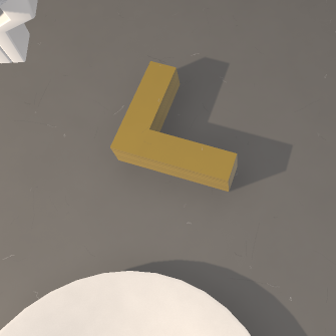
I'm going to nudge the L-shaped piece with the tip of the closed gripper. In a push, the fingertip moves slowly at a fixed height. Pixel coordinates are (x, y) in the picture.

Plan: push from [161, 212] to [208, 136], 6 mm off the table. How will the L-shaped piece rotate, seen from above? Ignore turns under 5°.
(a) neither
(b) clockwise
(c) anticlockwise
c
